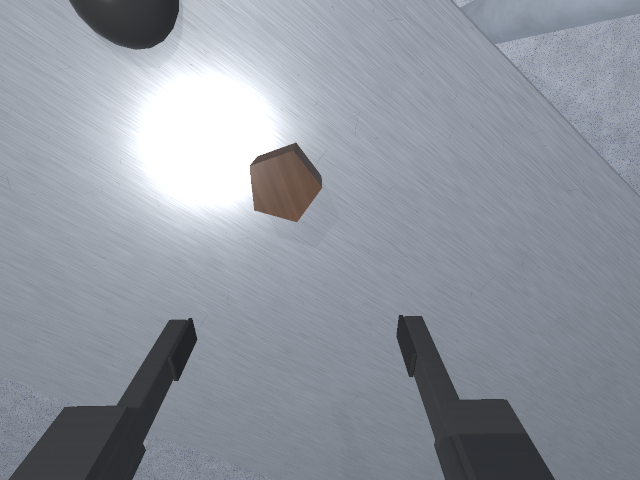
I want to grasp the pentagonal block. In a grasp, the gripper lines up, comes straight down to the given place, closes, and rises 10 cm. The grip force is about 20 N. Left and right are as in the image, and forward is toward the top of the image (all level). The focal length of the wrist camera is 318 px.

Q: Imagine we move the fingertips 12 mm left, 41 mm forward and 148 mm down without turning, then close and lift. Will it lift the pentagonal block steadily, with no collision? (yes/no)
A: yes
